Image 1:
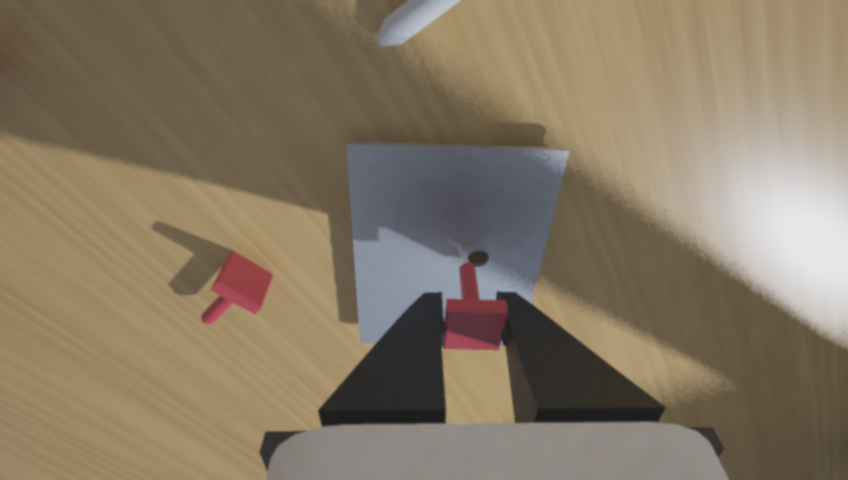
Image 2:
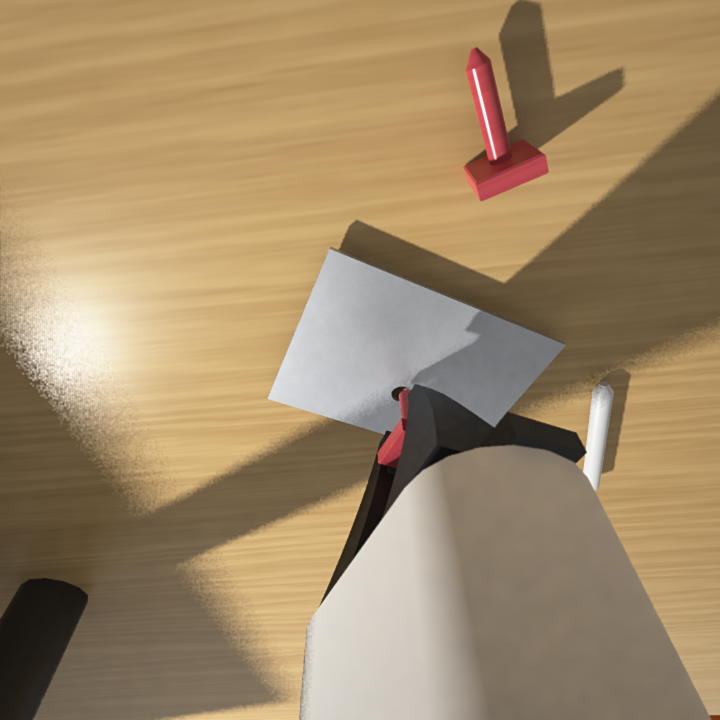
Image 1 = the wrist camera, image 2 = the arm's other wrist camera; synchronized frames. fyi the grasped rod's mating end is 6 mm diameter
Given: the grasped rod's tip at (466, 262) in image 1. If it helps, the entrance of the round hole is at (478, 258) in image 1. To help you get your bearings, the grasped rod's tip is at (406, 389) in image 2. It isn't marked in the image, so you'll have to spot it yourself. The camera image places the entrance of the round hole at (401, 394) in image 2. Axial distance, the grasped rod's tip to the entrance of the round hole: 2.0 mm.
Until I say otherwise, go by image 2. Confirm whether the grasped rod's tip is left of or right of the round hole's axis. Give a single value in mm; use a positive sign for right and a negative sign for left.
2

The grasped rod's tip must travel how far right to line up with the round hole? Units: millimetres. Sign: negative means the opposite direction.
-2

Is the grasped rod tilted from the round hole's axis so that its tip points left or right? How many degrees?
0°

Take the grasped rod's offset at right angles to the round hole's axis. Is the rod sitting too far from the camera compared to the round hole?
No

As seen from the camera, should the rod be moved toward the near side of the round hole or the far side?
far
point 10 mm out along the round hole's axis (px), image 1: (481, 277)
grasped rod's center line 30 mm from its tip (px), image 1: (473, 326)
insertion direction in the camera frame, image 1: [-0.01, -0.61, 0.79]
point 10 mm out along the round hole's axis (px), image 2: (403, 412)
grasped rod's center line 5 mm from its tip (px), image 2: (407, 398)
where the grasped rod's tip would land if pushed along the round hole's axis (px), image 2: (405, 386)
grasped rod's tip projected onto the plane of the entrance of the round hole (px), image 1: (465, 259)
